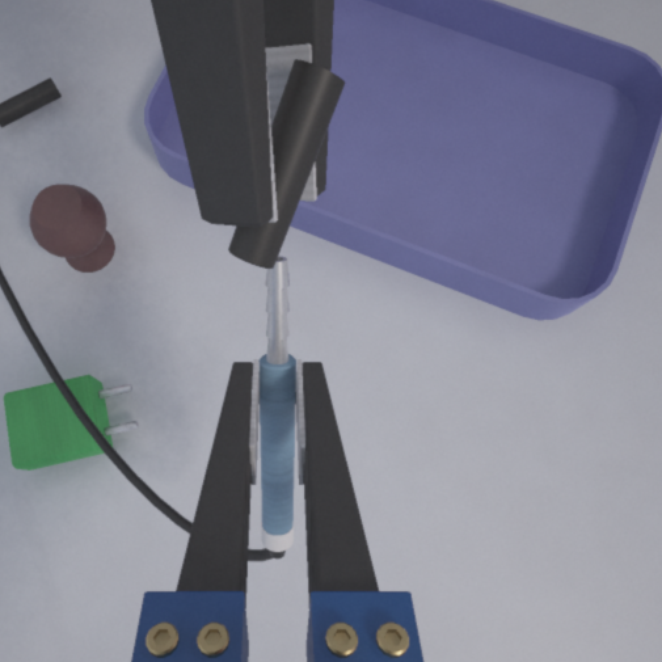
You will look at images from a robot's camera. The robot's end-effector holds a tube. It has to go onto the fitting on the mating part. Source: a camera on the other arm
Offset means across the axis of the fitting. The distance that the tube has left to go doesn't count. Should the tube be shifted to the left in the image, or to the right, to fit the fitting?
It should be shifted to the right.

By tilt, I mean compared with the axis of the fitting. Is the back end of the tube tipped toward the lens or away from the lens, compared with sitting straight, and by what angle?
Away from the lens, 7°

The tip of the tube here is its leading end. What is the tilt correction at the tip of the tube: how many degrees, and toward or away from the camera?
7° away from the camera

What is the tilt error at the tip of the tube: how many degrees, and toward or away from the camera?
7° toward the camera

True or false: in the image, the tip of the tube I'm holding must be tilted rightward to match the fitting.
True

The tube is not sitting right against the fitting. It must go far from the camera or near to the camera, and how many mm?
Far from the camera, by 11.6 mm.

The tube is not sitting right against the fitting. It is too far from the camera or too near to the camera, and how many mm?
Too near to the camera, by 11.6 mm.

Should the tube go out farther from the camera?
Yes
